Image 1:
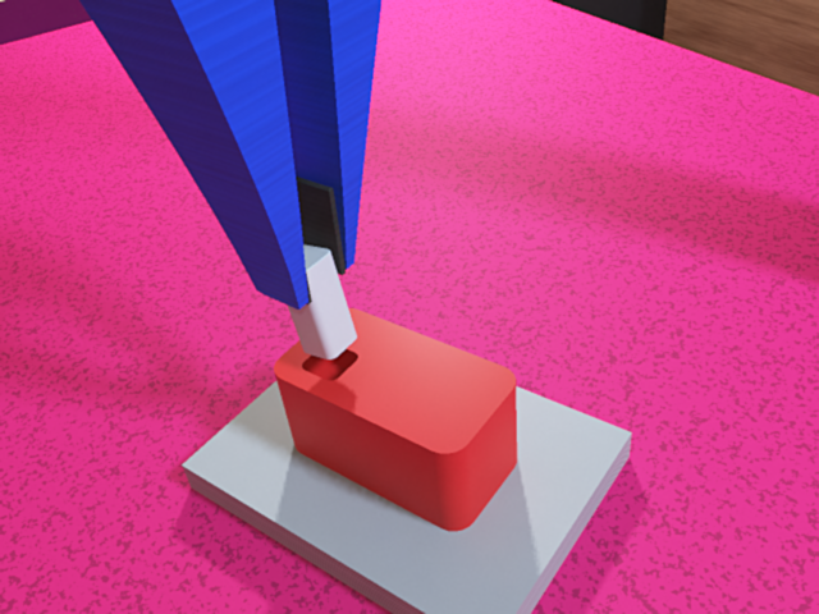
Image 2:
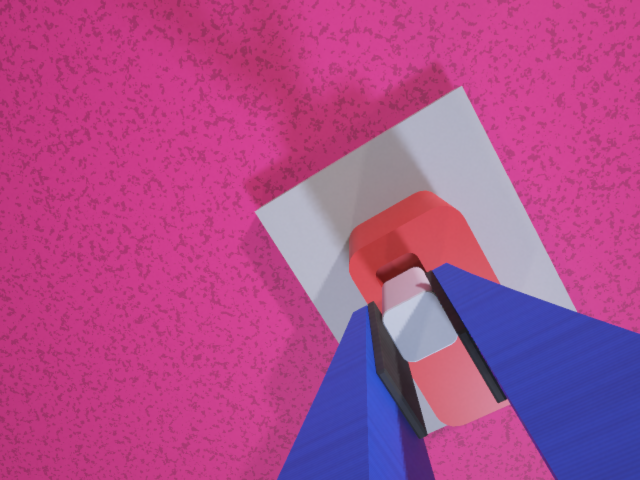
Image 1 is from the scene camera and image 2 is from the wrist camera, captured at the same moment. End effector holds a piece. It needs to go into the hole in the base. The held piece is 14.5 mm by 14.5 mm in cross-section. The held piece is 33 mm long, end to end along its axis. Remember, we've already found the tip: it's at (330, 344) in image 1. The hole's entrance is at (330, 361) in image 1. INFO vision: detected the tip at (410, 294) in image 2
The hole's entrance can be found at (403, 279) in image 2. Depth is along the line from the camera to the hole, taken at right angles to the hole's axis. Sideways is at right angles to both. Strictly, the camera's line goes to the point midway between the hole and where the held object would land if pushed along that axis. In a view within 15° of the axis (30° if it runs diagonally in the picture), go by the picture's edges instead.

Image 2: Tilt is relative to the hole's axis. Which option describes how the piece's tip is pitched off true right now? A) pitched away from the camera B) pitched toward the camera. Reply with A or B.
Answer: A
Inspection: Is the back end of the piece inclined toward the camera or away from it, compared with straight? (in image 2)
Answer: The back end is inclined 9° toward the camera.
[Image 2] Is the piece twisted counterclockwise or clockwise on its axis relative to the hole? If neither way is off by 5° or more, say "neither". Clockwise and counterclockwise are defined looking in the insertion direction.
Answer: neither
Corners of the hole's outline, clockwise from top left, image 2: (372, 271), (413, 249), (435, 287), (394, 309)
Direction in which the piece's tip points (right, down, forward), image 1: [0.22, 0.82, 0.53]
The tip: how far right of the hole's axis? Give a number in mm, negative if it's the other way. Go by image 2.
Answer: 0
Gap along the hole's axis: 9 mm
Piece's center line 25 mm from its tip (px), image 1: (309, 280)
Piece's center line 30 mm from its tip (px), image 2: (418, 323)
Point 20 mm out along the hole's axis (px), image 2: (412, 302)
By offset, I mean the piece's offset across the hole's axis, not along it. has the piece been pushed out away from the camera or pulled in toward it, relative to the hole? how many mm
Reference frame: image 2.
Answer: pushed out away from the camera, 2 mm
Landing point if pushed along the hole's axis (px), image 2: (406, 285)
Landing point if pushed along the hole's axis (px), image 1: (334, 363)
